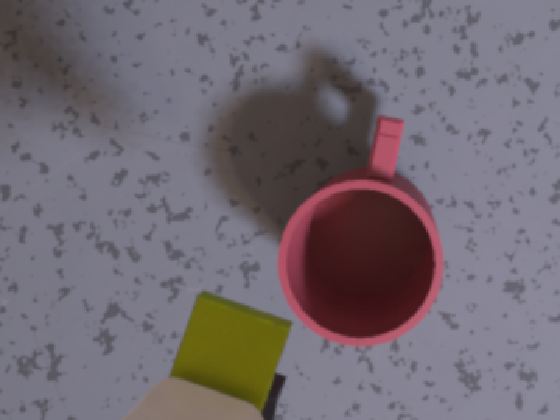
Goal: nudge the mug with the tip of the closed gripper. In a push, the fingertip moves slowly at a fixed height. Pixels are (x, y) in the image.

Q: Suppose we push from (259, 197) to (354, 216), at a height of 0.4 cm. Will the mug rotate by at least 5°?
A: No
